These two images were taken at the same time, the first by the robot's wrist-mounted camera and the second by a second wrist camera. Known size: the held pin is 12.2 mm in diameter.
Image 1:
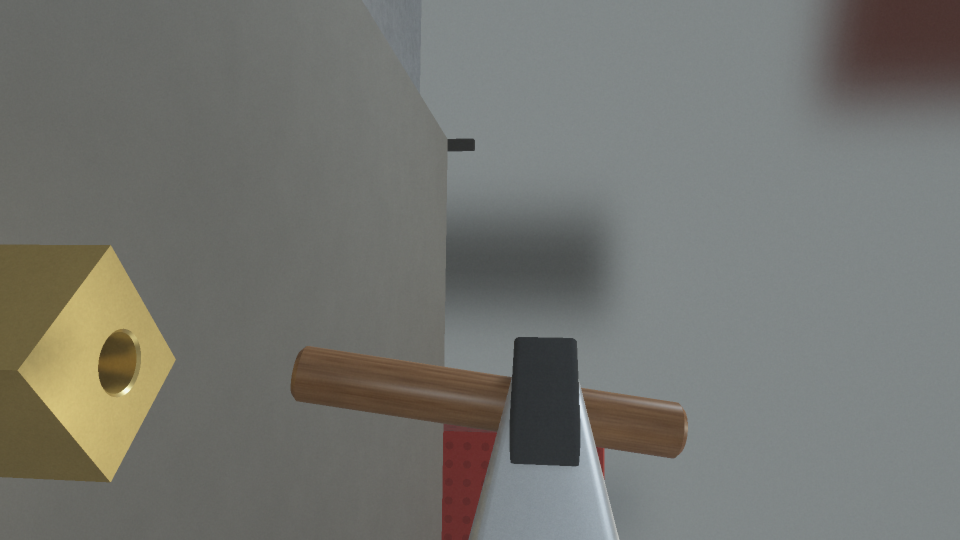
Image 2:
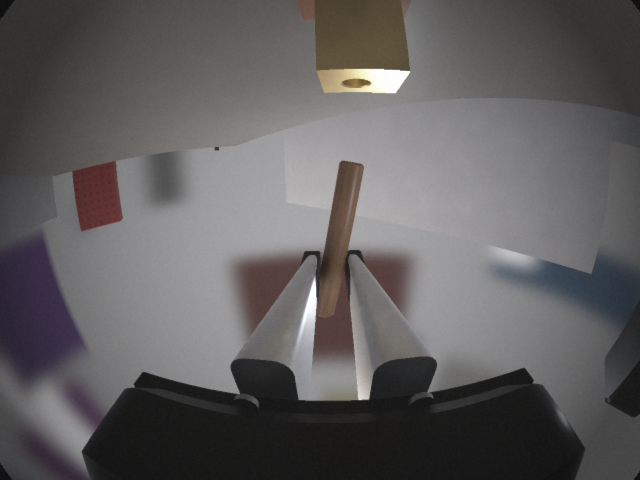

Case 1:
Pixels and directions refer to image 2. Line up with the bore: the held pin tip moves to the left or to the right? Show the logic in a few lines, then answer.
Tip at (352, 162), bore at (356, 83)
Gap along the axis ≈ 39.7 mm
Pushed straight in, it lands at (349, 84)
Its miss has a component of 6.4 px to the left
Scale that way ≈ 2.07 px/mm
Offset = 6.4 / 2.07 = 3.1 mm
Answer: right
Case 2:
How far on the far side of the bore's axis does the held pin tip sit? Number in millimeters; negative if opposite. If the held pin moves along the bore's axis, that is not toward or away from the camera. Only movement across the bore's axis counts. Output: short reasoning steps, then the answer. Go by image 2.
Image 2: tip at (352, 162), bore at (356, 83)
Image 1: tip at (297, 372), bore at (120, 362)
Let g be the gap along the axis, d the offset away from image 2's camera, and s the offset to the right in image 2
s ≈ -3.1 mm
In image 2 it looks 37.8 mm out along the axis: 0.95 g + 0.33 d = 37.8
In image 1 it looks 1.1 mm across the axis (down is positive): -0.8 d - 0.59 s = 1.1
Solving: g = 39.5 mm, d = 0.9 mm
Answer: 0.9
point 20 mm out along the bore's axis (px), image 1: (206, 365)
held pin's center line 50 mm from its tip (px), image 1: (521, 406)
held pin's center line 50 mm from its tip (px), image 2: (334, 257)
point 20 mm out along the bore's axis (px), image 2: (357, 122)
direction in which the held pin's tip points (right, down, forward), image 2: [0.16, -0.94, -0.31]
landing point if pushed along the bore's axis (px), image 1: (128, 367)
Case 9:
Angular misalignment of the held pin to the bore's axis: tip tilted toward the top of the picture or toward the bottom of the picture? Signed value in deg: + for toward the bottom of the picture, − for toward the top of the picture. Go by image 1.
-7
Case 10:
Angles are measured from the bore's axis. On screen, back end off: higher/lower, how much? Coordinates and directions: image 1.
Lower, 7°
